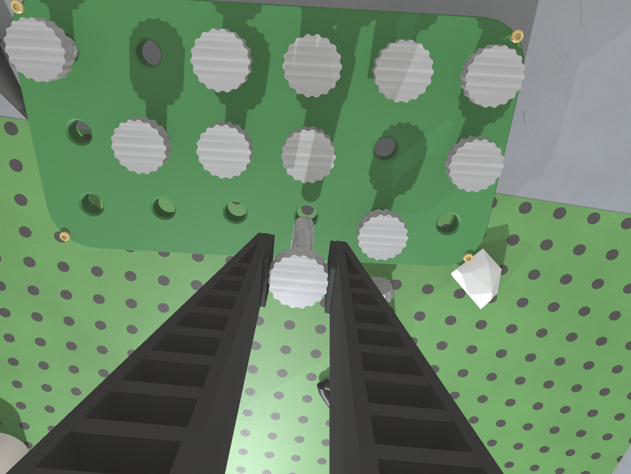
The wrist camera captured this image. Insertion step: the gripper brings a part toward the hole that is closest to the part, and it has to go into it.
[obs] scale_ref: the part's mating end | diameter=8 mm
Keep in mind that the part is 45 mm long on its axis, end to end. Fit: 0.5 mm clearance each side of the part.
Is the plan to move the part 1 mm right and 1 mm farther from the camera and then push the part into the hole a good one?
No. That move goes the wrong way. Shift the part 1 mm right and 1 mm closer to the camera. Then slide it straight in.
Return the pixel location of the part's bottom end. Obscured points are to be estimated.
(304, 224)
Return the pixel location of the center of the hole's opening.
(306, 216)
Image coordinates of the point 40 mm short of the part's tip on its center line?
(299, 274)
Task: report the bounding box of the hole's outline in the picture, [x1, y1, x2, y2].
[295, 206, 317, 225]
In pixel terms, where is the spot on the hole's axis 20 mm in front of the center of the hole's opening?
(304, 236)
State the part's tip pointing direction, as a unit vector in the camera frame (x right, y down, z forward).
[0.01, -0.43, 0.91]
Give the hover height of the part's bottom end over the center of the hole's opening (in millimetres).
7 mm
